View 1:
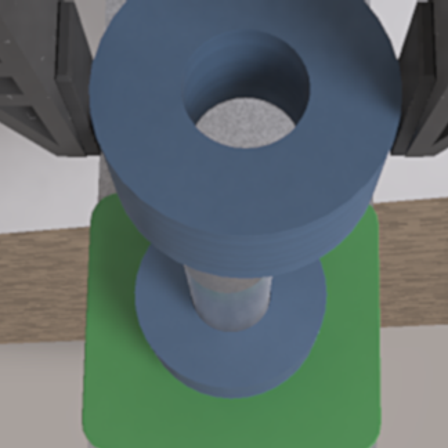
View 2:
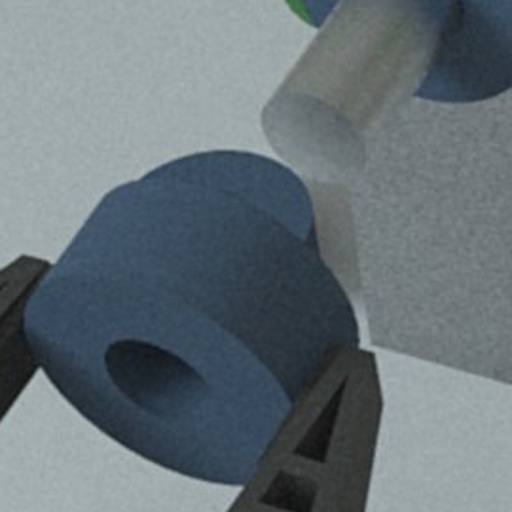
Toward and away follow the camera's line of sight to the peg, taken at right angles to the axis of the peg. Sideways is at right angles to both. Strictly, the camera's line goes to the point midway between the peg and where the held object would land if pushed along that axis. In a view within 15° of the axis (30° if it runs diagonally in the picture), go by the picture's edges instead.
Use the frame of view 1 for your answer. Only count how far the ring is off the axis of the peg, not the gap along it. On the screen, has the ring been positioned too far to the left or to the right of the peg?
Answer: It has been positioned too far to the right.
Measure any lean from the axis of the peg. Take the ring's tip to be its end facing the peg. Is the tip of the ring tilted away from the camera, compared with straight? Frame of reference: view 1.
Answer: No
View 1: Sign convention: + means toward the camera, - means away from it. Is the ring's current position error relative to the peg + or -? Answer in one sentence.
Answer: The error is -.
